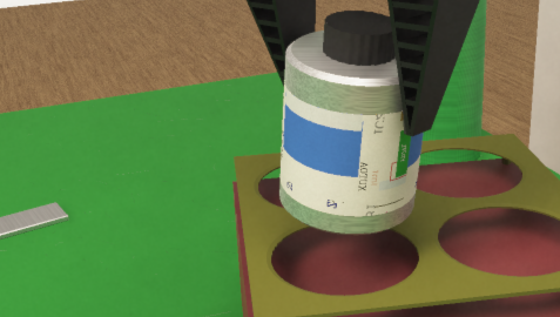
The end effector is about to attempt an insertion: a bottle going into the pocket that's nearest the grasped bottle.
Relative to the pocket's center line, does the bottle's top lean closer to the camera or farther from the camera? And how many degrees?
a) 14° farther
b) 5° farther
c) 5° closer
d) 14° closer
c
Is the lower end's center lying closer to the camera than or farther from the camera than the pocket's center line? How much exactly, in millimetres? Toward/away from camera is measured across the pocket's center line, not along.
farther, 5.4 mm
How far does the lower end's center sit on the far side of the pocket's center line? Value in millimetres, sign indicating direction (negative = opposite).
5.4
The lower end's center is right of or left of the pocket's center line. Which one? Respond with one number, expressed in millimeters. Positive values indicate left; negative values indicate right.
-1.1
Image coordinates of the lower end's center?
(346, 200)
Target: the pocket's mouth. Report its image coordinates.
(344, 253)
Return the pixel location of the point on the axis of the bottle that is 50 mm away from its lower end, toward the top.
(355, 91)
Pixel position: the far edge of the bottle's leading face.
(346, 170)
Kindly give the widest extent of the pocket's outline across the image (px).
148 px
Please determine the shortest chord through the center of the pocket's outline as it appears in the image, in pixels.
74 px
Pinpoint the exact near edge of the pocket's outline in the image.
(345, 293)
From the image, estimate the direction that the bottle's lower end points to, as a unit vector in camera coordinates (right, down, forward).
[-0.07, 0.89, 0.46]
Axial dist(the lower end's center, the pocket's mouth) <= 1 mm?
no
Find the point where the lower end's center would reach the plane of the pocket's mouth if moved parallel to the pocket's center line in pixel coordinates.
(347, 247)
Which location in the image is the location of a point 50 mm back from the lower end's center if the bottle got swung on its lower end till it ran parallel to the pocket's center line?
(344, 87)
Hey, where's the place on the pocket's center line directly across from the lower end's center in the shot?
(343, 206)
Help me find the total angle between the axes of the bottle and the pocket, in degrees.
7°
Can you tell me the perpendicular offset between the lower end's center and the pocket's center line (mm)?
5.5 mm
